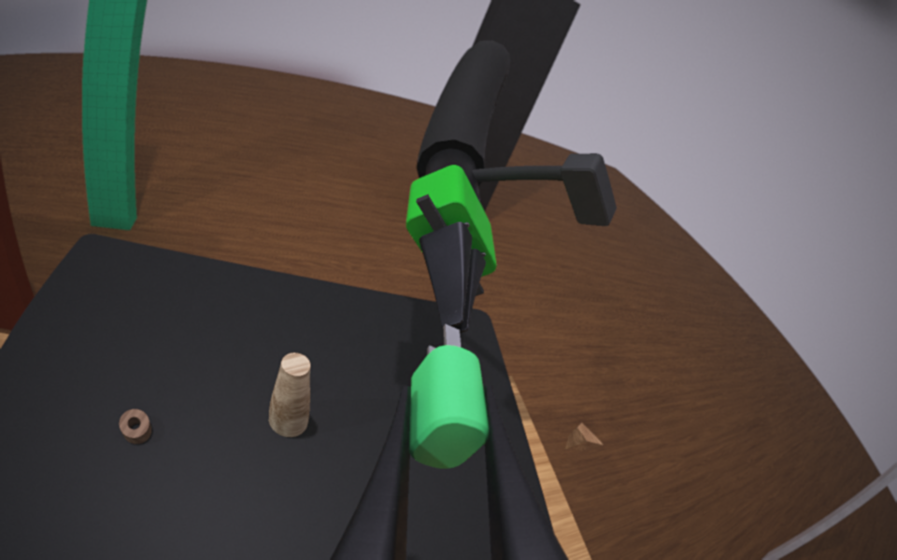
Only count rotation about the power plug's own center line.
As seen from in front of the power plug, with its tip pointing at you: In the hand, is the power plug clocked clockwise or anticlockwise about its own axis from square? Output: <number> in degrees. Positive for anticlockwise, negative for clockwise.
31
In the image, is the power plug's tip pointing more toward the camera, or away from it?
Away
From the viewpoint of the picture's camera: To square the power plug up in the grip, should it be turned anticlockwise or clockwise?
Anticlockwise
